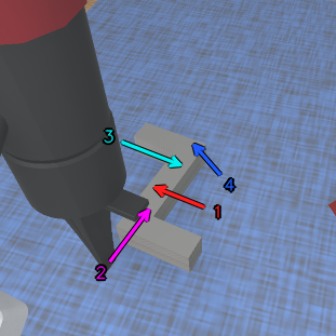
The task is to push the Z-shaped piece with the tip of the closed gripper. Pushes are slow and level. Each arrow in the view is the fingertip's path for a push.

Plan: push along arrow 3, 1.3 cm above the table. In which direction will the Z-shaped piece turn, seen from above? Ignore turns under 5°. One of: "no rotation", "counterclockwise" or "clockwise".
clockwise
